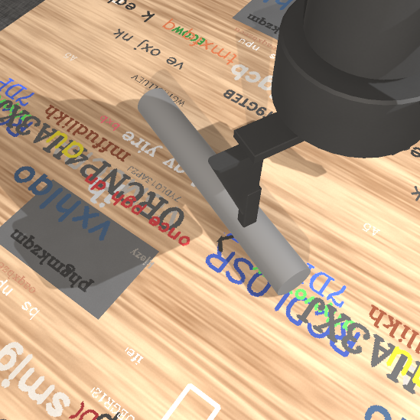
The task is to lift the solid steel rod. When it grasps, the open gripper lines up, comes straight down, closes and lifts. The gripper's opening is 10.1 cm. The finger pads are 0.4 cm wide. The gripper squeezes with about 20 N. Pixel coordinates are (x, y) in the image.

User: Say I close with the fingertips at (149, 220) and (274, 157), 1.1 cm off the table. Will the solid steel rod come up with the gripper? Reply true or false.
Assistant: true
